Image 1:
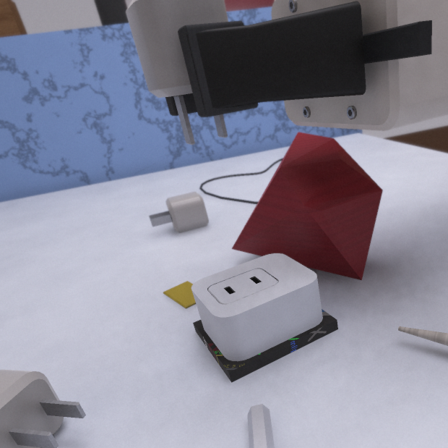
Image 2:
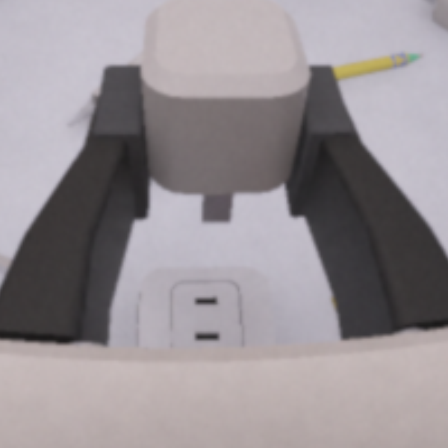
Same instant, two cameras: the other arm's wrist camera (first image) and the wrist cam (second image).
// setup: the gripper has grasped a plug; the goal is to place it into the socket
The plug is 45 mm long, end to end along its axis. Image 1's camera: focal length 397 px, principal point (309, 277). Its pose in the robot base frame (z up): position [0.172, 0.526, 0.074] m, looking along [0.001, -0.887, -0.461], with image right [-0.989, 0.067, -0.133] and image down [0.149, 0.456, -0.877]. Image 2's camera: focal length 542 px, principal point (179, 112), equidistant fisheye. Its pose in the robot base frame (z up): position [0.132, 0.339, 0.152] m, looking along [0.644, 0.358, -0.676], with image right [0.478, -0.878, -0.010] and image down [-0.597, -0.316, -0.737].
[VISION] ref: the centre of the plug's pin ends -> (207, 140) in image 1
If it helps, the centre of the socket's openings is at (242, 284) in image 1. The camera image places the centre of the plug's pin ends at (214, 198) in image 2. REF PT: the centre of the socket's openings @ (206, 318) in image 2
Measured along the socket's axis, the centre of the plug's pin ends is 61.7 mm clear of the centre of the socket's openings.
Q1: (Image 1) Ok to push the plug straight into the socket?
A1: Yes. It's lined up and straight, so push it straight in.
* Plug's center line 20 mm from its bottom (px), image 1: (192, 81)
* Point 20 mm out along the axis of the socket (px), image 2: (208, 288)
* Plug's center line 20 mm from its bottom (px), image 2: (218, 135)
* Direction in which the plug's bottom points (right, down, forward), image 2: [0.01, 0.74, 0.68]
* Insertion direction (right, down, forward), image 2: [0.01, 0.74, 0.68]
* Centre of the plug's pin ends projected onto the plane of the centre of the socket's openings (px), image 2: (206, 318)
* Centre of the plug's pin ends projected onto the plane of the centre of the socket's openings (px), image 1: (242, 285)
